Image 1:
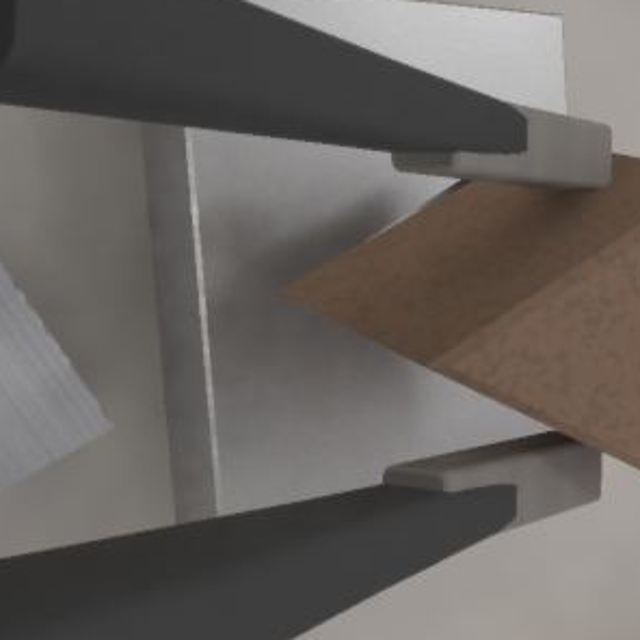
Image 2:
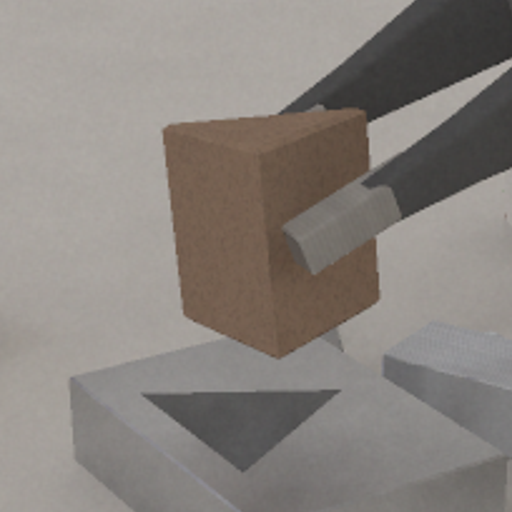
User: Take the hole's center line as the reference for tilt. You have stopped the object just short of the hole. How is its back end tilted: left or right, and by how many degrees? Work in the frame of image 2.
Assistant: Left, 4.6°
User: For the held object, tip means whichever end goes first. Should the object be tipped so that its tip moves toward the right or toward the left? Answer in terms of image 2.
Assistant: Its tip should move toward the left.
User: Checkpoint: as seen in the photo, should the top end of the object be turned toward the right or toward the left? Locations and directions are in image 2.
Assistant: right
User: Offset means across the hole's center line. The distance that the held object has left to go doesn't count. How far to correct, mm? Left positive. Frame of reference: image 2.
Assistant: 9 mm
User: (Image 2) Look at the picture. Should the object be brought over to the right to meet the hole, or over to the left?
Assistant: left
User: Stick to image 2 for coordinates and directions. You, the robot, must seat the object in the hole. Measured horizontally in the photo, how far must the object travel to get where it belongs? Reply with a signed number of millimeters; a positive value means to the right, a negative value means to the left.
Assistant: -9 mm
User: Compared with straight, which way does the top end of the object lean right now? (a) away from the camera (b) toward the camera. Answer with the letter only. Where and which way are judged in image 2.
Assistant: a
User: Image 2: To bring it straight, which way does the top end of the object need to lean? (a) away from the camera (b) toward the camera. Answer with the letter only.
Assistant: b
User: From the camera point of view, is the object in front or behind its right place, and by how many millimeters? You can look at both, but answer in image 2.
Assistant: Behind, 5 mm
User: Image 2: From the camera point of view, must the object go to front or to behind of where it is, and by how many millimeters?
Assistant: To front, 5 mm
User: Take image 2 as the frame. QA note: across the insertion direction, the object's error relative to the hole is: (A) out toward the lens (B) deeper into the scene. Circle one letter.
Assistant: B
